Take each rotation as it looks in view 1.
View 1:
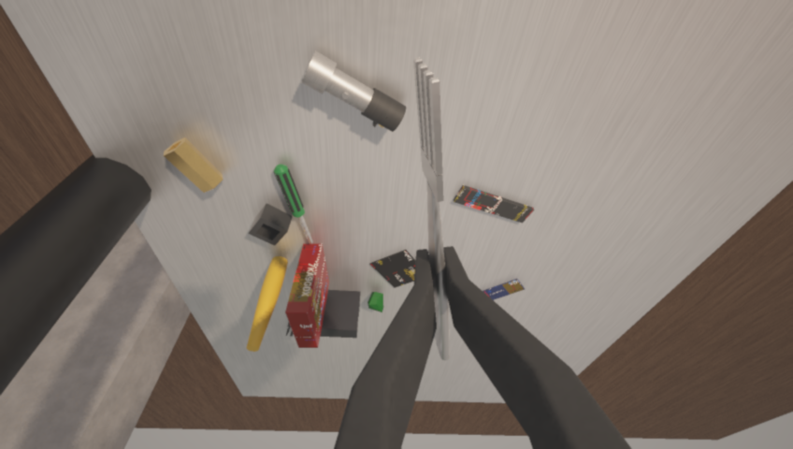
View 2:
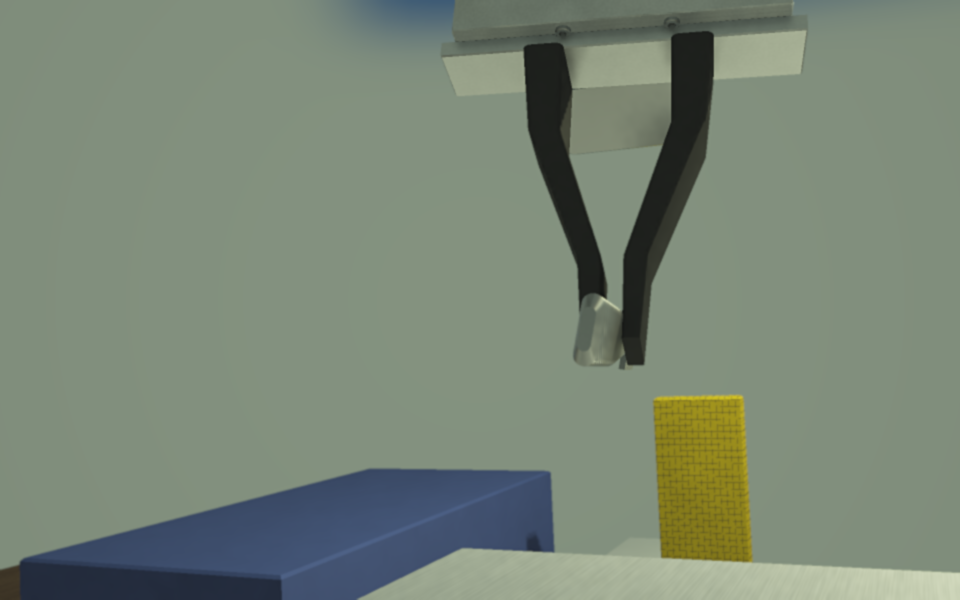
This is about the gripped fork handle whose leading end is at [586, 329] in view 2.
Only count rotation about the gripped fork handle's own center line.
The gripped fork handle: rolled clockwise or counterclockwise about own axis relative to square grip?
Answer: counterclockwise
